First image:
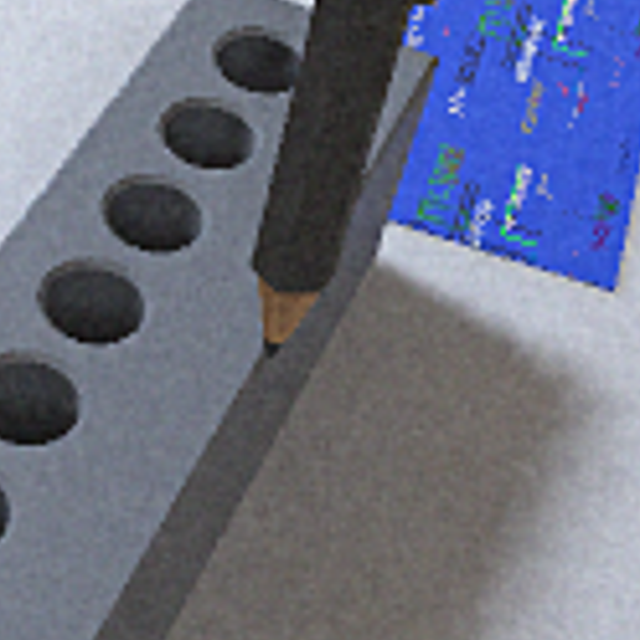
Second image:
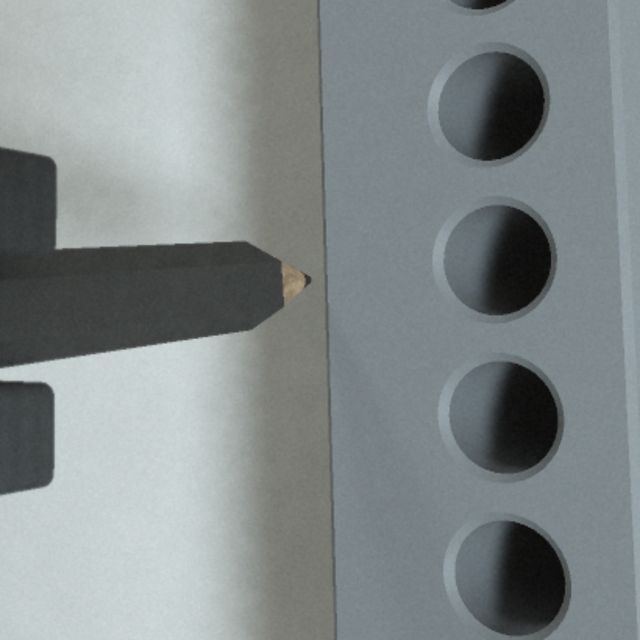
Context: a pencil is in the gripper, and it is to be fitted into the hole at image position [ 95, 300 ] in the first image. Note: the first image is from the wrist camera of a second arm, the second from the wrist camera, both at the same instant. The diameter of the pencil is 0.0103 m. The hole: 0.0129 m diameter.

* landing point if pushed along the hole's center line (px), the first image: (266, 367)
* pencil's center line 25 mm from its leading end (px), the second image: (202, 289)
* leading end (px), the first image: (269, 355)
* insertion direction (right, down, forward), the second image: [0.60, 0.07, 0.79]
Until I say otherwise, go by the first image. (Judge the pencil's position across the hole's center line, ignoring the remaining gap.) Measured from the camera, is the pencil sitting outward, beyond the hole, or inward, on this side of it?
Inward
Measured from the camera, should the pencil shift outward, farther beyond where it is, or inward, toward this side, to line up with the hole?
Outward
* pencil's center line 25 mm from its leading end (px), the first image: (310, 203)
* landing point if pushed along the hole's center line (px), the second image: (316, 280)
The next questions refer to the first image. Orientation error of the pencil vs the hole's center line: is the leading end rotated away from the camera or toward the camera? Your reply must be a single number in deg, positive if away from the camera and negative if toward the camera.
-5
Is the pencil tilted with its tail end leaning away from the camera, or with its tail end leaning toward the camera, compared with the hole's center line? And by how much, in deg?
5° away
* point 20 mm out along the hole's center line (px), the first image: (113, 190)
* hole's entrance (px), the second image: (492, 259)
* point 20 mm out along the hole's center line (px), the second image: (420, 249)
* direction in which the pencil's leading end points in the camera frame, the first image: [-0.11, 0.74, 0.67]
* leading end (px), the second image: (307, 279)
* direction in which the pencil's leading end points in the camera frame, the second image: [0.58, -0.02, 0.81]
